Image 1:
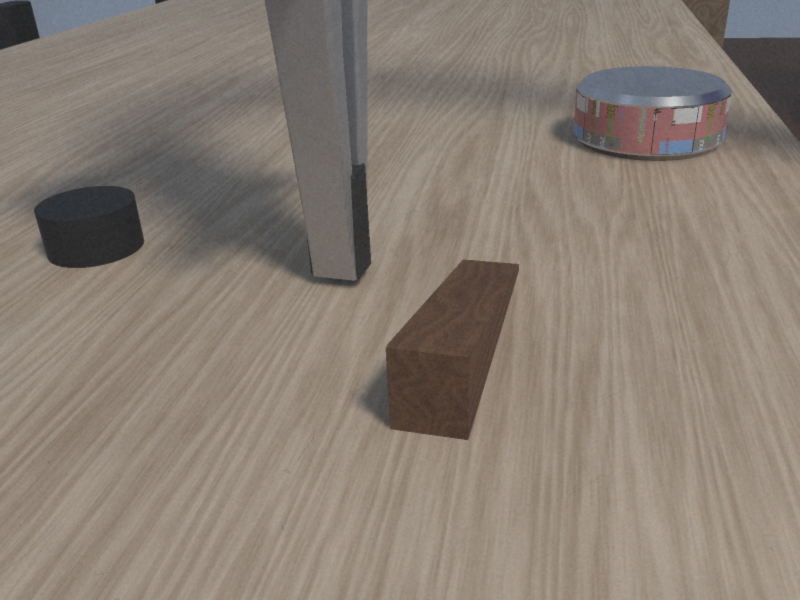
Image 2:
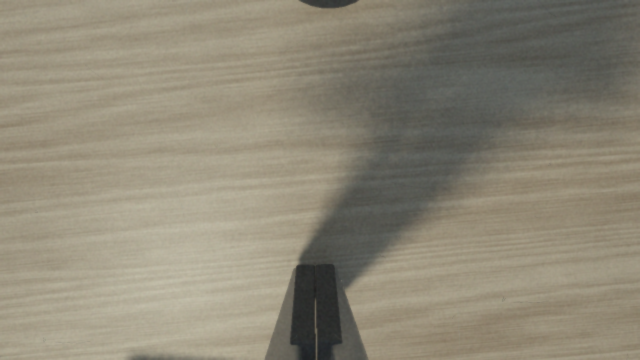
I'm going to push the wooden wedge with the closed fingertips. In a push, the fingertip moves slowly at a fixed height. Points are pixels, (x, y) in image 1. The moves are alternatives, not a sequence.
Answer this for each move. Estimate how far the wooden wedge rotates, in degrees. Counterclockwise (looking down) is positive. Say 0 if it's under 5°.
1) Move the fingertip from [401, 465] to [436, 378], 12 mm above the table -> 0
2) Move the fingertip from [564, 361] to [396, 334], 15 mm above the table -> -35
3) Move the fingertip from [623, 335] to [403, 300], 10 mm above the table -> 50
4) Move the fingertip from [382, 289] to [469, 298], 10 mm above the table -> -25
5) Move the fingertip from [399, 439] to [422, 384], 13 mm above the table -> 0
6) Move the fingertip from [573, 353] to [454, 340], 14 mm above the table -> -17
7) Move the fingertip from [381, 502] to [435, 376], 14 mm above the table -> 0
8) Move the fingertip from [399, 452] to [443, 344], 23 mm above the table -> 0
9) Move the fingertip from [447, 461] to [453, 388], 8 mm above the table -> 0
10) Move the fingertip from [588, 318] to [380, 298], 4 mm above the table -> 54
